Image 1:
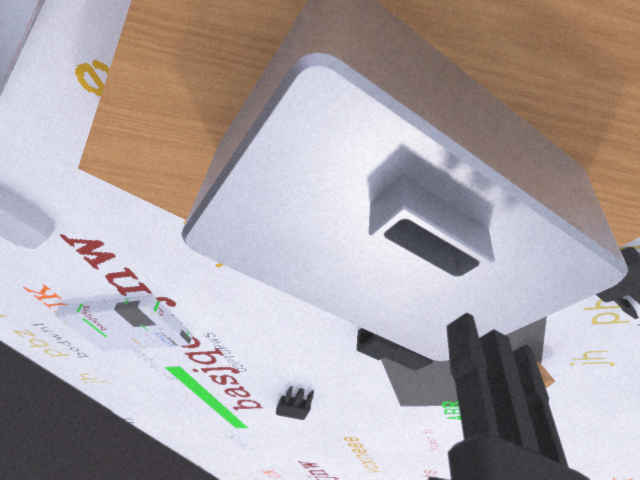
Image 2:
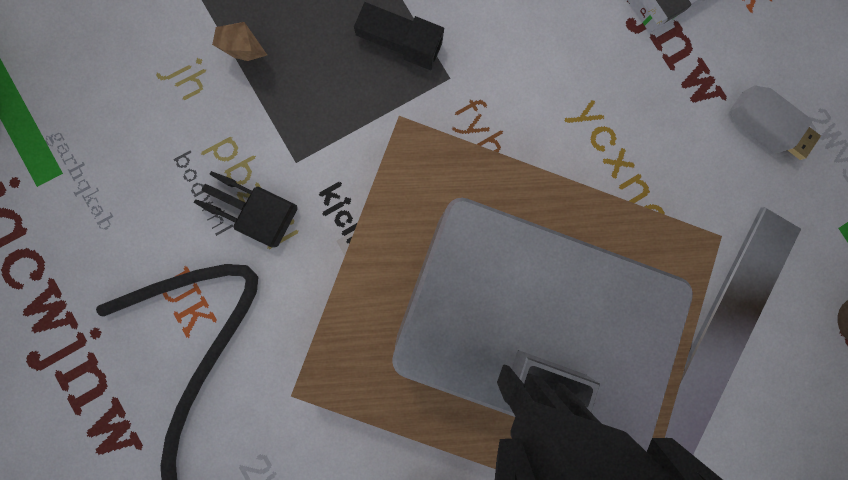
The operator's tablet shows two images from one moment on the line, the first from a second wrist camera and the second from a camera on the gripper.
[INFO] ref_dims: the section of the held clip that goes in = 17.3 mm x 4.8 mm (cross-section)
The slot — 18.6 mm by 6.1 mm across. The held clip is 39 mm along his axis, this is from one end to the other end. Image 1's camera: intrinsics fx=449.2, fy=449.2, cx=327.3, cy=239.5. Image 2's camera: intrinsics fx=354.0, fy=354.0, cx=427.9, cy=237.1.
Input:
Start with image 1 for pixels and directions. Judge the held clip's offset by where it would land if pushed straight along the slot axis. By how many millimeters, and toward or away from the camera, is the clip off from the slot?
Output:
10 mm away from the camera.
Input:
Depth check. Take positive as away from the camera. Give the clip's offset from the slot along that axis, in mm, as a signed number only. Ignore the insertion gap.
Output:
+10
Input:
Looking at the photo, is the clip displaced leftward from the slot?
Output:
No
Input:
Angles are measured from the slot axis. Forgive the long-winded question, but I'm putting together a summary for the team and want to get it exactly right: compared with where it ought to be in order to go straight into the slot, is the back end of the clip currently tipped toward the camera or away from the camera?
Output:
Toward
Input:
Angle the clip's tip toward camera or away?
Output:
toward
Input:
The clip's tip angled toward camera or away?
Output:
away
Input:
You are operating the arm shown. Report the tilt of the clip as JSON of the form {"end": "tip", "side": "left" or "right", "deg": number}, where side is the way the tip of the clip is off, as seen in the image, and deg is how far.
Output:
{"end": "tip", "side": "left", "deg": 3}
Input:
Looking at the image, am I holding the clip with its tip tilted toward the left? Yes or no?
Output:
Yes
